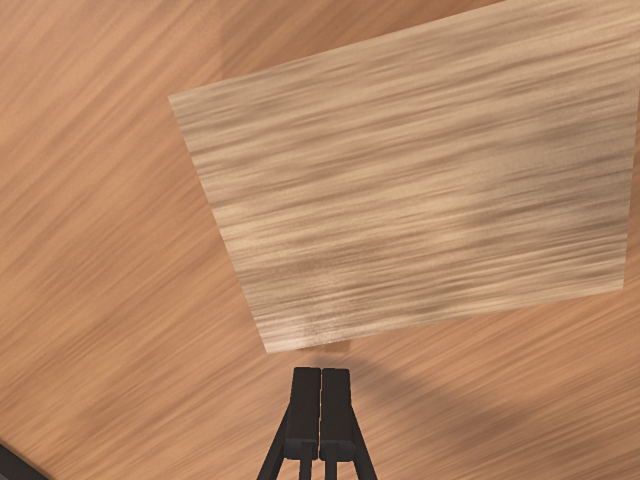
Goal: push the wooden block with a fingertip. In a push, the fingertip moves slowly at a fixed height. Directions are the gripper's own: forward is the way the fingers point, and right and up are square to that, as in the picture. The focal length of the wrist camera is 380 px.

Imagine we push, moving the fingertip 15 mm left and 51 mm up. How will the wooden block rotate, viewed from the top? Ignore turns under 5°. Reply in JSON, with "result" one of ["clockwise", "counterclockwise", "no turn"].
{"result": "clockwise"}
